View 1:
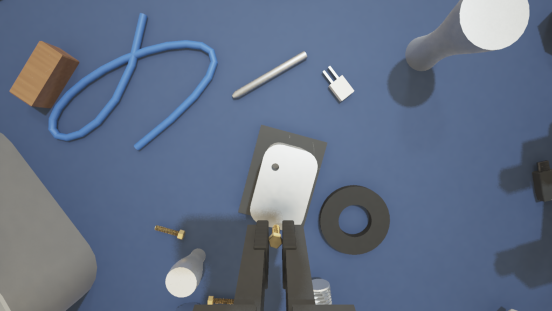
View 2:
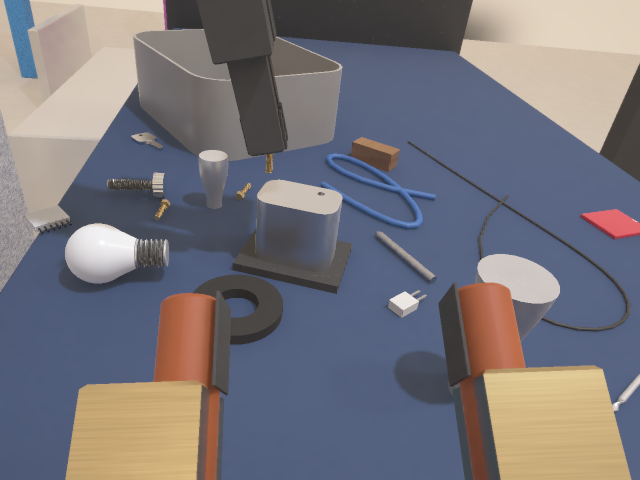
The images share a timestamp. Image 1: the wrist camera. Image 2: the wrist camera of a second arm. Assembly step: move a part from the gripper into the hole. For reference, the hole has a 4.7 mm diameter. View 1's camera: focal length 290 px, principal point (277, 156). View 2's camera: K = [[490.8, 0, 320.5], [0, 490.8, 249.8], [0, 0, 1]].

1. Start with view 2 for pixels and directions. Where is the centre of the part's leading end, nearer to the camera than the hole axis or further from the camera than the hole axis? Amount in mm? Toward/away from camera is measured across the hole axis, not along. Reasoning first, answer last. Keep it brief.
Tip at (268, 171), hole at (321, 193)
Gap along the axis ≈ 12.2 mm
Pushed straight in, it lands at (267, 190)
Its miss has a component of 1.1 px nearer to the camera
Scale that way ≈ 0.76 px/mm
Offset = 1.1 / 0.76 = 1.4 mm
Answer: 1.4 mm nearer
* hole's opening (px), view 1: (275, 167)
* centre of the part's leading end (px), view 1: (276, 227)
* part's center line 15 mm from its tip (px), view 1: (275, 237)
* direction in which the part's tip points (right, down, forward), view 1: [0.01, -0.06, 1.00]
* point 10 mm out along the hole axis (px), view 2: (322, 179)
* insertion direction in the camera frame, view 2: [-0.10, 0.82, 0.56]
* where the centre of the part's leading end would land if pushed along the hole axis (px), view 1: (276, 221)

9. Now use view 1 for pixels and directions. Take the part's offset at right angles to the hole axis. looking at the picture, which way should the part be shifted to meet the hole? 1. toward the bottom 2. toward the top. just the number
2

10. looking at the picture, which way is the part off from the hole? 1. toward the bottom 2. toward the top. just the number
1
